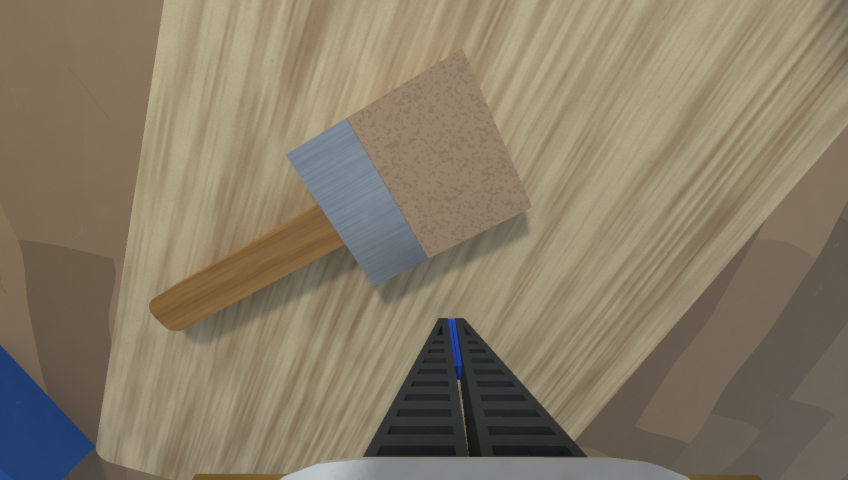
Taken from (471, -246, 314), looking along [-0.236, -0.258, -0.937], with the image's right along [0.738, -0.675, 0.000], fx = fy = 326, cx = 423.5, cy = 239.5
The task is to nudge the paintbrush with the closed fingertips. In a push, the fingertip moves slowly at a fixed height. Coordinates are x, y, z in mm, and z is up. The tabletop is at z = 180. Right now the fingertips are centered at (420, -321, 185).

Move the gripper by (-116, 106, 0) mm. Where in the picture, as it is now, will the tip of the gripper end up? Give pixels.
(113, 325)

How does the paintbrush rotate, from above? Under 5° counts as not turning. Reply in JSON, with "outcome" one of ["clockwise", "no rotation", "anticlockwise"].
{"outcome": "no rotation"}

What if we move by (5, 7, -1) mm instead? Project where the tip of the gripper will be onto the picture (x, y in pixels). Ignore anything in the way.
(448, 307)
